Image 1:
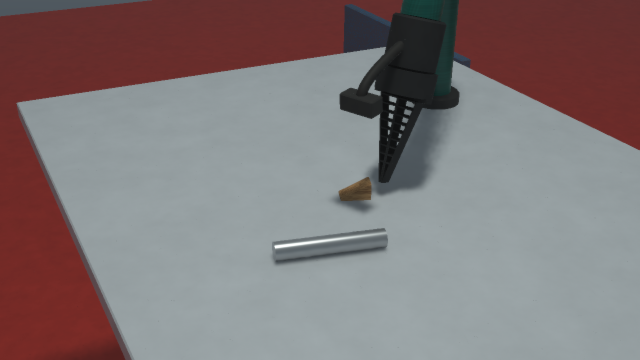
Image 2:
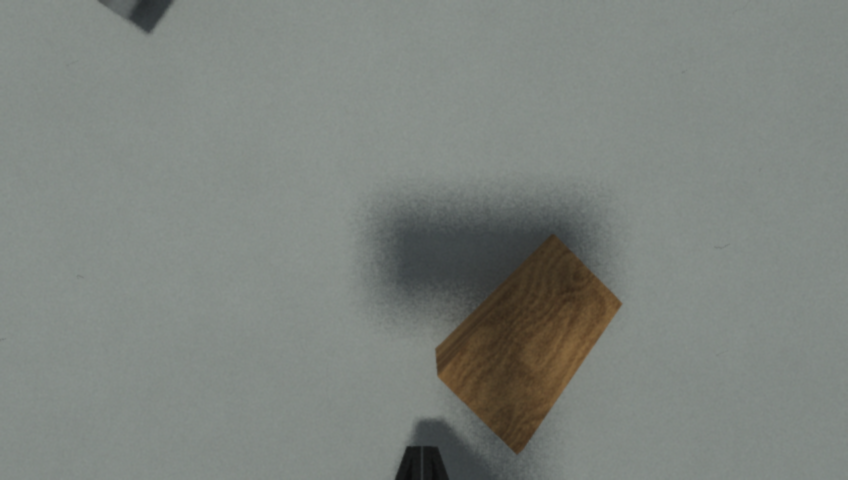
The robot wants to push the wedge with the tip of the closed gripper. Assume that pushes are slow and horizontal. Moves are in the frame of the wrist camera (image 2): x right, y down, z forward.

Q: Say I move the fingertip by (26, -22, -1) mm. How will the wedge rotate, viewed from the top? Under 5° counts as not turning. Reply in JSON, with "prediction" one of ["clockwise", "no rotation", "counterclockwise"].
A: {"prediction": "counterclockwise"}

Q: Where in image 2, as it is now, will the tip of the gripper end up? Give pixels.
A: (535, 383)

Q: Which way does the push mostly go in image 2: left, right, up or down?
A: right

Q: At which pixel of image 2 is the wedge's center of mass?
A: (516, 348)

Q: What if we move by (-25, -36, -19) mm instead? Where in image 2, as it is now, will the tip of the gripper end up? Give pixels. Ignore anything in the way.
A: (292, 333)
